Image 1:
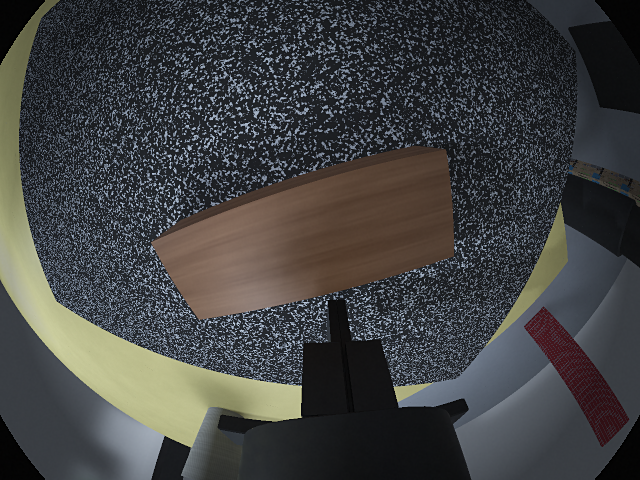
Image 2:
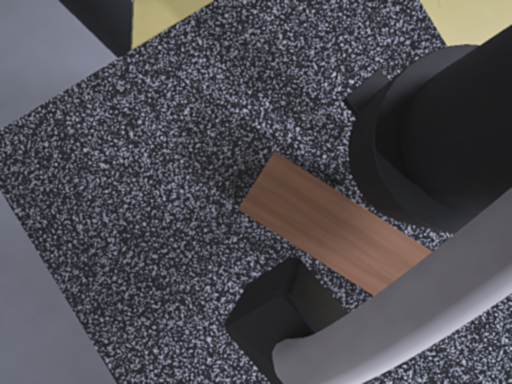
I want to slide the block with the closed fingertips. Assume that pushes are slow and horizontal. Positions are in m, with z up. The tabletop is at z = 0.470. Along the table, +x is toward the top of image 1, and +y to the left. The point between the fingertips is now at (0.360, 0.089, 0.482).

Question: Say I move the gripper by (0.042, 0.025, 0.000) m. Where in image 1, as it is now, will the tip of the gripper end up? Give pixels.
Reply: (282, 247)

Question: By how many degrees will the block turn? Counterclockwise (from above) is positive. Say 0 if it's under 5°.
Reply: -17

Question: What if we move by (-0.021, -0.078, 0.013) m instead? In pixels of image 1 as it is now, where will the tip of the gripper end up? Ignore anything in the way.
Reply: (456, 341)

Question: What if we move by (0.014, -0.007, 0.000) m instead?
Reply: (349, 296)

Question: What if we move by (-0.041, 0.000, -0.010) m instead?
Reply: (331, 347)

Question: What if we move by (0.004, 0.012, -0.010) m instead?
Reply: (313, 299)
